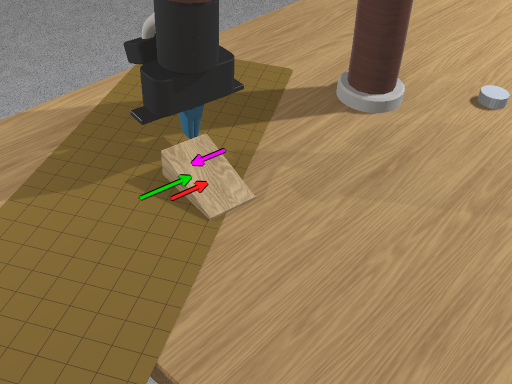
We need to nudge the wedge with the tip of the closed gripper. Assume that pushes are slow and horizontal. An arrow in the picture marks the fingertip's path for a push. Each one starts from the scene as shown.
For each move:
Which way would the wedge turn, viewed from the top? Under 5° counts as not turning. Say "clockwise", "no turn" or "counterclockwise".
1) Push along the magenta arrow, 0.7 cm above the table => counterclockwise
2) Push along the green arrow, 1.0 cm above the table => no turn
